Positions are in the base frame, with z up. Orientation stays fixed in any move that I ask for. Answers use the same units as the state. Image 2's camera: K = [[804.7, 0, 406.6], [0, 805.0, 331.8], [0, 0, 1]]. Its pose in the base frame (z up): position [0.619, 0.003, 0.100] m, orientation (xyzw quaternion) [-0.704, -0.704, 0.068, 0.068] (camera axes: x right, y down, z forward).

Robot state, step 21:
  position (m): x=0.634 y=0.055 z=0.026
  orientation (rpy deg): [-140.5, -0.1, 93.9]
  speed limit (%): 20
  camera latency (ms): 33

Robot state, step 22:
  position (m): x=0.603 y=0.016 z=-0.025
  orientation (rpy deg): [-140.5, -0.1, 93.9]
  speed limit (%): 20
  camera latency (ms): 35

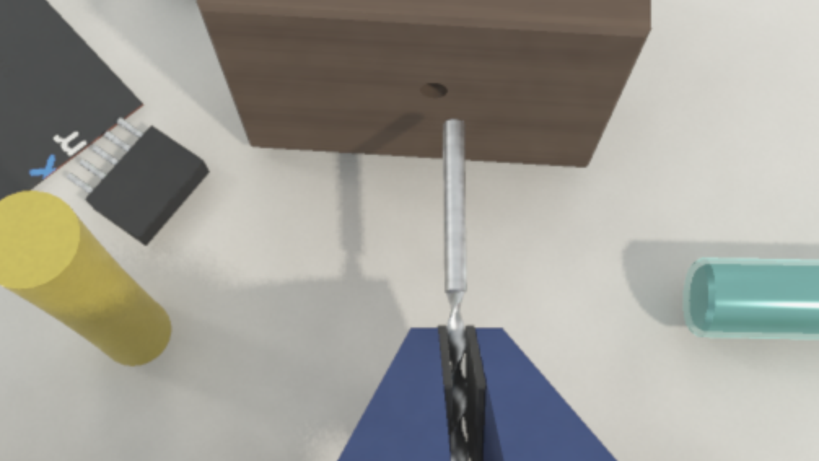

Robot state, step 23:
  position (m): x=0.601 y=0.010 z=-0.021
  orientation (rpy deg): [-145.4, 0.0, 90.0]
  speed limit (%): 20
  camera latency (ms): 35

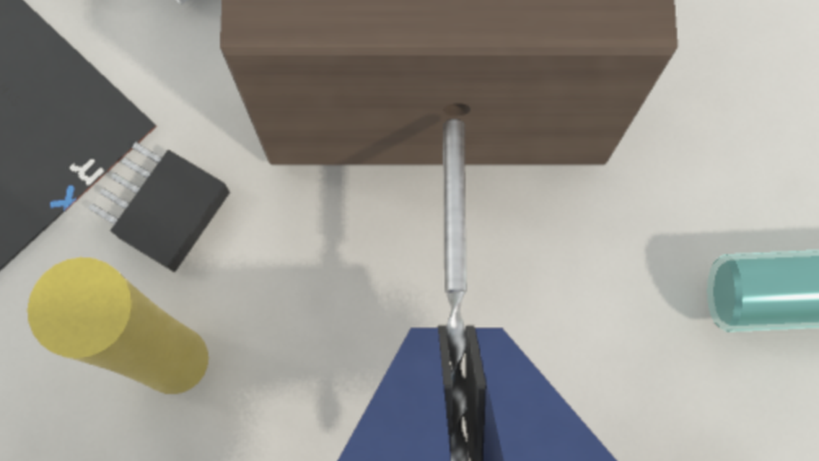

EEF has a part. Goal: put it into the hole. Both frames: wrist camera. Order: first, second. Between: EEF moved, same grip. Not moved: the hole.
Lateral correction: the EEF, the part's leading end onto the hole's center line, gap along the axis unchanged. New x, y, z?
x=0.601 y=0.011 z=-0.022

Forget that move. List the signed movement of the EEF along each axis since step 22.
x=-0.002 y=-0.006 z=0.004
